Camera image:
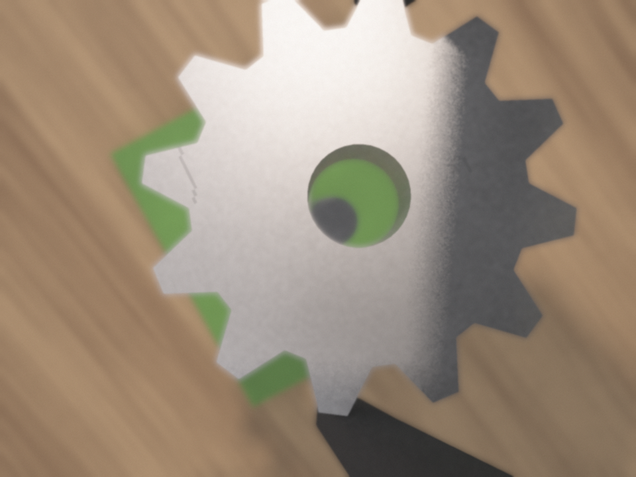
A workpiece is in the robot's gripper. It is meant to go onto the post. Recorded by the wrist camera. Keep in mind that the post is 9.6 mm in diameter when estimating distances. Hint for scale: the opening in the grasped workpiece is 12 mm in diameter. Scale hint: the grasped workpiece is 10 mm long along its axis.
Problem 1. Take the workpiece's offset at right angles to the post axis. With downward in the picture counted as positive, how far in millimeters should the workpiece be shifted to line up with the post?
+3.4 mm
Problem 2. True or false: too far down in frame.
False
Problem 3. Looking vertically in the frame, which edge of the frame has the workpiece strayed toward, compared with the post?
The top edge
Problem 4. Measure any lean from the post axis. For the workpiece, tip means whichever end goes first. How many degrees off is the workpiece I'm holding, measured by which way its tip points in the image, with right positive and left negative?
3°
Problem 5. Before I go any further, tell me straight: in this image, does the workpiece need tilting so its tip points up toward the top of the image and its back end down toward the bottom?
Yes
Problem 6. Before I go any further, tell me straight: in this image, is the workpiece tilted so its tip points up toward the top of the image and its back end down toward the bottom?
No
